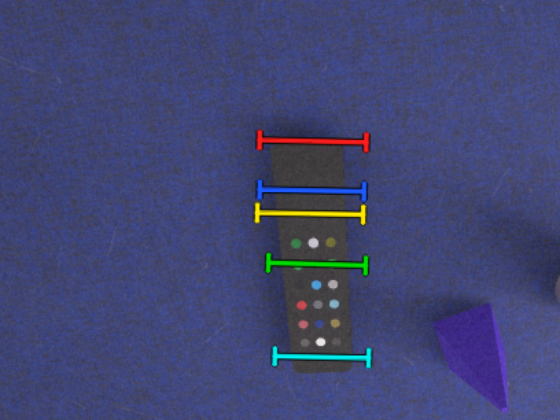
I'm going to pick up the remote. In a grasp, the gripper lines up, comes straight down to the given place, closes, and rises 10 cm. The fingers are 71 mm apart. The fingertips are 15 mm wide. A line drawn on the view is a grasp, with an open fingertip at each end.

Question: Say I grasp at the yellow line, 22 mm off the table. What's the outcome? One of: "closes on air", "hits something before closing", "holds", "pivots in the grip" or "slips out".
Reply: closes on air
